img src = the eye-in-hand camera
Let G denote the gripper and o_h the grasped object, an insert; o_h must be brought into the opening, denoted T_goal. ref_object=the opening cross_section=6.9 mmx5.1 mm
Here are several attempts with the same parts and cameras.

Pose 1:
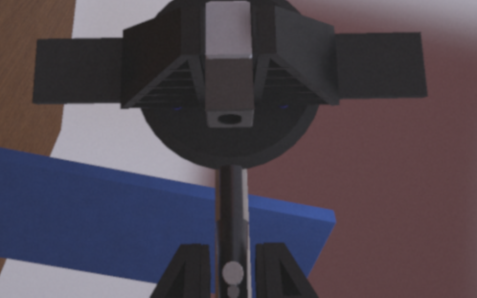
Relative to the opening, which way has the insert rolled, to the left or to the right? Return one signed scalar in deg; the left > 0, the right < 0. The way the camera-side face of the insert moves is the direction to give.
0

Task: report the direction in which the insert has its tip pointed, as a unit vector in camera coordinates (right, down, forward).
[-0.01, -0.87, 0.49]

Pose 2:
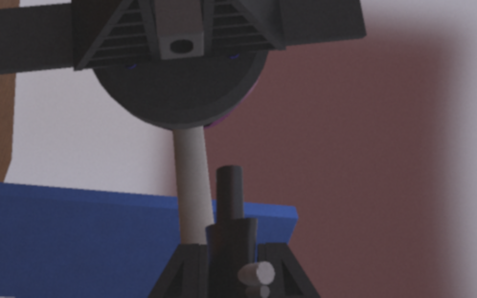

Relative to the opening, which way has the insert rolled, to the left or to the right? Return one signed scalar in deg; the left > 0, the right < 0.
-26

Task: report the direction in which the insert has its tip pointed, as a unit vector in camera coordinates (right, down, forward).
[-0.01, -0.87, 0.49]

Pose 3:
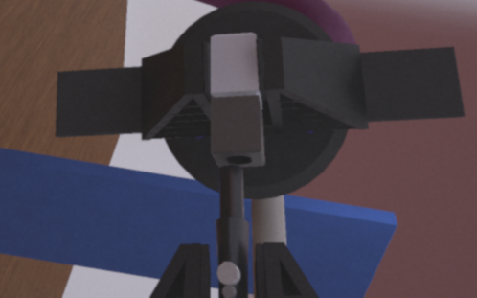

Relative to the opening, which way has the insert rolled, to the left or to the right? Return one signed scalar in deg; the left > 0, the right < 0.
-2

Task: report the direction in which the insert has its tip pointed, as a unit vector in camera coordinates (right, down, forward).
[-0.01, -0.87, 0.49]

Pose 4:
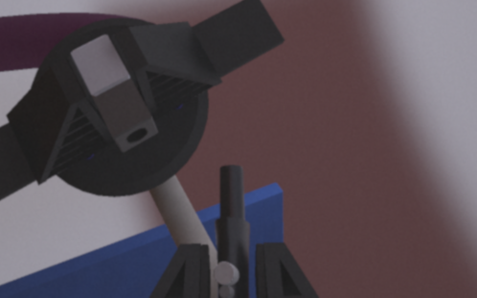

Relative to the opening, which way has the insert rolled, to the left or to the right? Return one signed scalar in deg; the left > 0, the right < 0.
8

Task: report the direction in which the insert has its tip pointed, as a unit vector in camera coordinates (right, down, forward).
[-0.01, -0.87, 0.49]

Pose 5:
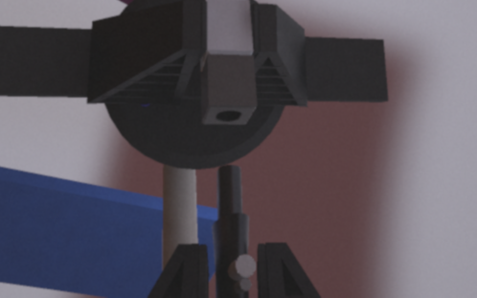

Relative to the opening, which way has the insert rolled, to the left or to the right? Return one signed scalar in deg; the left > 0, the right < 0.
-2

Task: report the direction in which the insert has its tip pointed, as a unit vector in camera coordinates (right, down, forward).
[-0.02, -0.83, 0.55]
